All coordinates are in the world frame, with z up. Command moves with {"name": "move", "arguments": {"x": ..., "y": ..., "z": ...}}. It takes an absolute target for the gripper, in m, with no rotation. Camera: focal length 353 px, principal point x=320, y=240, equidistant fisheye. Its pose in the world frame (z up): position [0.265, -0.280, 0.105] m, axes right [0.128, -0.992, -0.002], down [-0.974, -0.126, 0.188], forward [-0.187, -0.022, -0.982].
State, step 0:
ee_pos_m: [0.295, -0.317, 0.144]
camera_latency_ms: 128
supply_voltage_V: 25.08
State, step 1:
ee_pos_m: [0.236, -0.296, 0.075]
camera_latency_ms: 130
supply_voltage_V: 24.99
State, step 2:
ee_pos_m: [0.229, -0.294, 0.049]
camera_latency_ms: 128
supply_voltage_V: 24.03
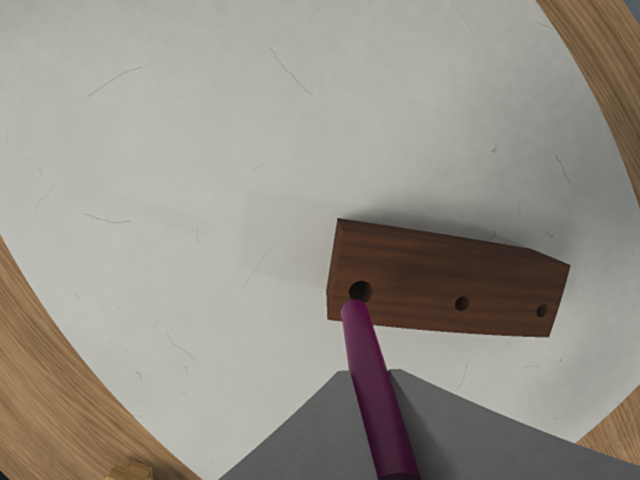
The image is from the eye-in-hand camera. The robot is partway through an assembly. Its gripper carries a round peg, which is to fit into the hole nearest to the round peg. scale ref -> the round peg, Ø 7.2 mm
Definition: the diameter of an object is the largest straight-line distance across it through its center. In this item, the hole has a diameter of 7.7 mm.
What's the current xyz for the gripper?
[0.229, -0.294, 0.049]
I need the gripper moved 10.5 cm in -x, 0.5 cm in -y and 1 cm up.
{"name": "move", "arguments": {"x": 0.124, "y": -0.299, "z": 0.059}}
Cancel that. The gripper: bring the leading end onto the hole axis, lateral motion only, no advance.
{"name": "move", "arguments": {"x": 0.229, "y": -0.298, "z": 0.049}}
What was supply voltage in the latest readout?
24.03 V
